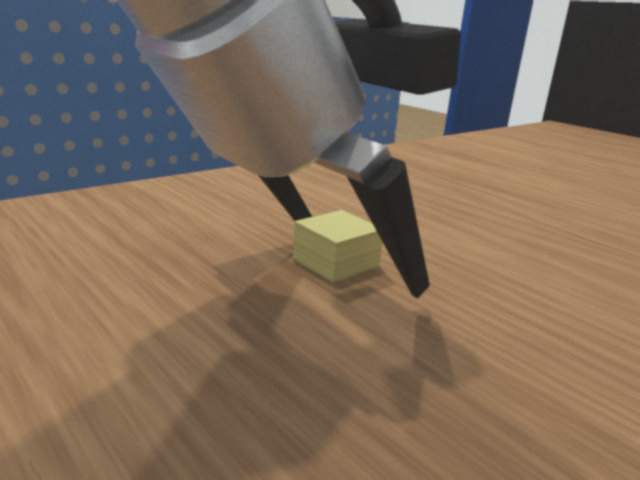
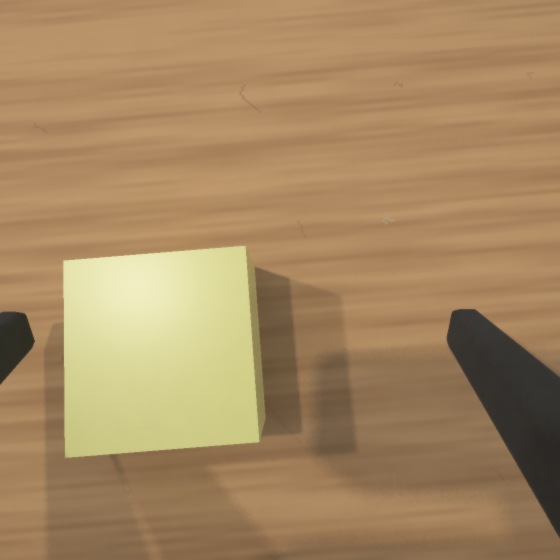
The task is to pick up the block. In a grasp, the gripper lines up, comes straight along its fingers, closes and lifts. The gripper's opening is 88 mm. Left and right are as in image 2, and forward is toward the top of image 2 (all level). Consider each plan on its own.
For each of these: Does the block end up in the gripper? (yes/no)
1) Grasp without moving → yes
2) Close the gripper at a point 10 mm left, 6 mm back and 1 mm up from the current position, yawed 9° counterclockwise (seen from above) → yes
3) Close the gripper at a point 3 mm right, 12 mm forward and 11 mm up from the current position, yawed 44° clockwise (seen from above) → no
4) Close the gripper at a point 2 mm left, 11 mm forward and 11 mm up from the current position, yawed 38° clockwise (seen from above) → no
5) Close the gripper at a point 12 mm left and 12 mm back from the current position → yes
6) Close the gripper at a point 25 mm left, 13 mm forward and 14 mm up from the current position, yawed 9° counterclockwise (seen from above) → no
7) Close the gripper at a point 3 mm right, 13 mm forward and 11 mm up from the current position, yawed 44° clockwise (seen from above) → no
